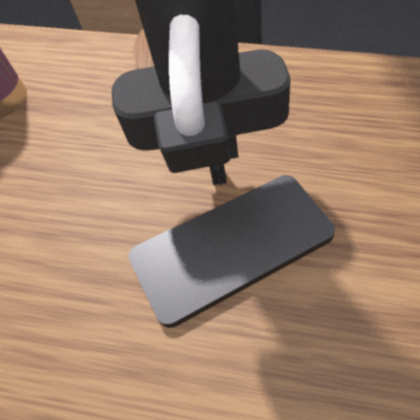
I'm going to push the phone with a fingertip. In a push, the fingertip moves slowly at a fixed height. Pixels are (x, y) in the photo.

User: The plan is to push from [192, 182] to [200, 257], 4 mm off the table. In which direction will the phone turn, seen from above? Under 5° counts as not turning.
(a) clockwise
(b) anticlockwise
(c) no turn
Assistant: b
